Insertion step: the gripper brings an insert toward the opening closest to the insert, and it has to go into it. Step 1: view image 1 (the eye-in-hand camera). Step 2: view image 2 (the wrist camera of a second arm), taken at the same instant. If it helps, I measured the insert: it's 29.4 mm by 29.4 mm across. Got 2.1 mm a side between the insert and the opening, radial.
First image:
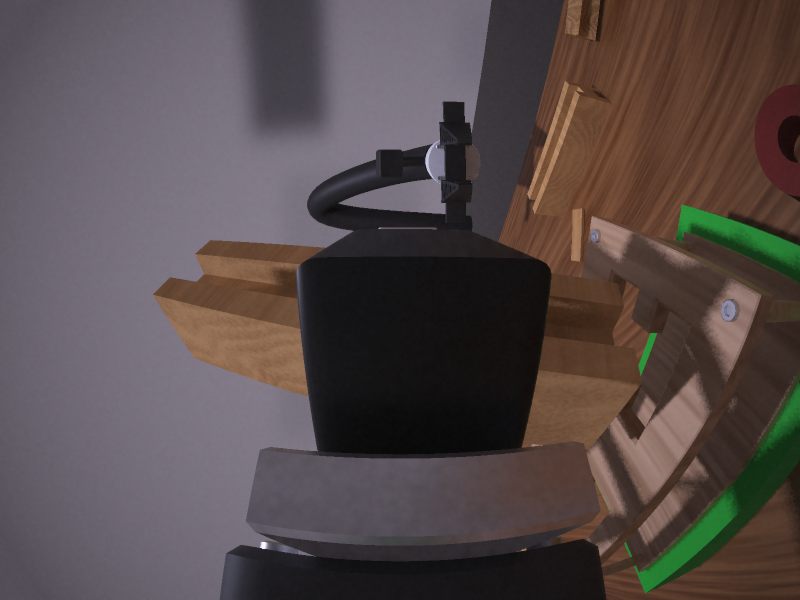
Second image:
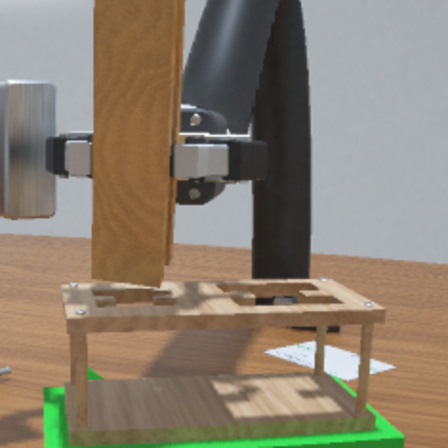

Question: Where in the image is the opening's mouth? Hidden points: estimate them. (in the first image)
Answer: [627, 353]

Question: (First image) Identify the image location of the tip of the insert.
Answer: [606, 368]

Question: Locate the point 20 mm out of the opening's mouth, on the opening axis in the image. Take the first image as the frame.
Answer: [566, 356]

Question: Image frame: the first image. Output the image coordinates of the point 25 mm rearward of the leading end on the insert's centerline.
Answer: [509, 355]

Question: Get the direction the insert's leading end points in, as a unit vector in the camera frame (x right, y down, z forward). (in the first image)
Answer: [0.95, 0.13, -0.27]

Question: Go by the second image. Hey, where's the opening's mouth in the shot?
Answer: [135, 297]

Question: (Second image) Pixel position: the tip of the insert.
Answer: [132, 268]

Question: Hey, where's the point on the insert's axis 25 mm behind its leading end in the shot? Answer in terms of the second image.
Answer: [134, 215]

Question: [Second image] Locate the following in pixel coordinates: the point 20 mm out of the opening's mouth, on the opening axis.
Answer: [134, 251]

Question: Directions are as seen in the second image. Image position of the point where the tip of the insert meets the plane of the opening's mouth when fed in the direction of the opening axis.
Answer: [132, 293]

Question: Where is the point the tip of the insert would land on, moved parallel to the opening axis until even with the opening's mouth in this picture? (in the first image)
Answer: [640, 366]

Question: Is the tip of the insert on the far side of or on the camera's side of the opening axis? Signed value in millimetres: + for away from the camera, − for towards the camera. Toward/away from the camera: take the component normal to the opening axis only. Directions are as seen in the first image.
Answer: -5.4

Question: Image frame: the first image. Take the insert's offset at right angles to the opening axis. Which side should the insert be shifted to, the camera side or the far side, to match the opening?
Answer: The far side, 5.4 mm.

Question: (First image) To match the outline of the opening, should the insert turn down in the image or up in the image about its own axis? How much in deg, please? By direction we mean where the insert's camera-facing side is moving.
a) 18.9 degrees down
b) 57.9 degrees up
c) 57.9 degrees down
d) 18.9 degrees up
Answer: d

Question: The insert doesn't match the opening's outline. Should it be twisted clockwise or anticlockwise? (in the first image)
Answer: anticlockwise

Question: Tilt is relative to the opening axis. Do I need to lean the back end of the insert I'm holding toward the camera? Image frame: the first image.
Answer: Yes.

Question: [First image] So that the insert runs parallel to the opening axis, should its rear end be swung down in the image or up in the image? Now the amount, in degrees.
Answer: 9.5 degrees down

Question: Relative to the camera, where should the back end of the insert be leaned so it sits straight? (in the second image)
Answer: Away from the camera

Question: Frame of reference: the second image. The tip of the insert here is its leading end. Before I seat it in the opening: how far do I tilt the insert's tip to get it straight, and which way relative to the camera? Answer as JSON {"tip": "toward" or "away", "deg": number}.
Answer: {"tip": "toward", "deg": 17.3}

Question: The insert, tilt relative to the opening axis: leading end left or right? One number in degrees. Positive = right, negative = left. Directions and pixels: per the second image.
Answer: -2.4

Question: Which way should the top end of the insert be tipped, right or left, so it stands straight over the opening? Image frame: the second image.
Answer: It should be tipped left.
